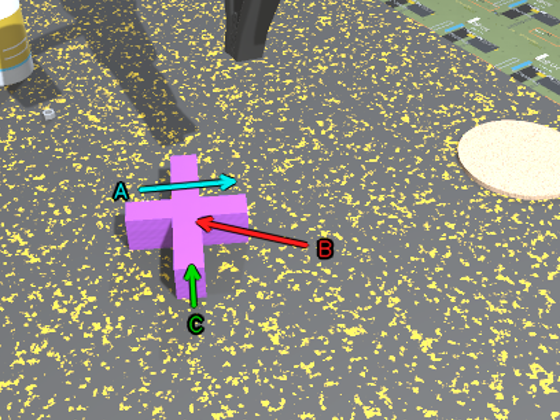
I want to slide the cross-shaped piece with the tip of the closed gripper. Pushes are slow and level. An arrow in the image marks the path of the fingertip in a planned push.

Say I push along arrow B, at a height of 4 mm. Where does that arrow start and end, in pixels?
From (305, 245) to (199, 221)

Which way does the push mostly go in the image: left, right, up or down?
left

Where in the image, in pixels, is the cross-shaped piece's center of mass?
(187, 222)

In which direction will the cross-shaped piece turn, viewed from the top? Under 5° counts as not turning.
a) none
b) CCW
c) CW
b
